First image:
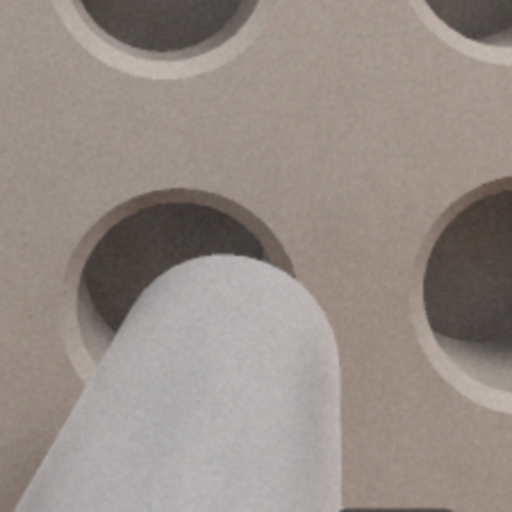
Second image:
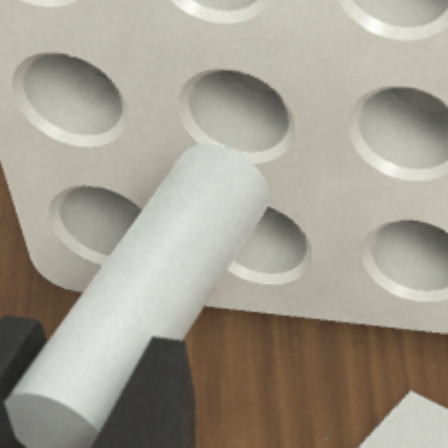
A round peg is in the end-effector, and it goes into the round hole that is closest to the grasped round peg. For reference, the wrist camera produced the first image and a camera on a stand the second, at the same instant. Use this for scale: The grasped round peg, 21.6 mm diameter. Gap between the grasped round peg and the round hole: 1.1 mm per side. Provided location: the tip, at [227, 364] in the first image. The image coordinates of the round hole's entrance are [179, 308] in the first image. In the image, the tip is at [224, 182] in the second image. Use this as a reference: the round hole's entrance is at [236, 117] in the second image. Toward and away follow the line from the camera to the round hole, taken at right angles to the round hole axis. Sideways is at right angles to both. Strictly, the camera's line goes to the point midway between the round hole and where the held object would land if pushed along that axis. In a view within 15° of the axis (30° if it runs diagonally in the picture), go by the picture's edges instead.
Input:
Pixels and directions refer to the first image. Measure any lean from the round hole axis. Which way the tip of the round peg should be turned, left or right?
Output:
It should be turned to the left.
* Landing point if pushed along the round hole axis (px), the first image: [213, 308]

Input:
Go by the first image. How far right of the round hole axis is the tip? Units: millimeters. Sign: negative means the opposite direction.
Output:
+4
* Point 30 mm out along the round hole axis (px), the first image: [190, 390]

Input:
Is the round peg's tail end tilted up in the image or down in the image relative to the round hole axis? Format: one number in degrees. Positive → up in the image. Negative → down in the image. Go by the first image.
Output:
-1

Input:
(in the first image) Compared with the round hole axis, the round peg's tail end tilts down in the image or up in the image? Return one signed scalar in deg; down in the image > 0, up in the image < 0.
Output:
+1
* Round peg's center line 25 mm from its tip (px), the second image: [173, 258]
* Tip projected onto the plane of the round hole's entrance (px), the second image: [252, 119]
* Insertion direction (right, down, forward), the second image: [0.15, -0.69, 0.71]
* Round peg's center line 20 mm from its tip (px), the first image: [208, 438]

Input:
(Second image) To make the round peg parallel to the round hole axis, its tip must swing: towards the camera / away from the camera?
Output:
Away

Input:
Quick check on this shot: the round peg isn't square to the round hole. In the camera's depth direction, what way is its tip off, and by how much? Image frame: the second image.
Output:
Toward the camera, 4°

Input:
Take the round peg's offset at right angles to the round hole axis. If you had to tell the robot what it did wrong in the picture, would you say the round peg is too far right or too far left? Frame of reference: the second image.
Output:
I'd say it's too far right.
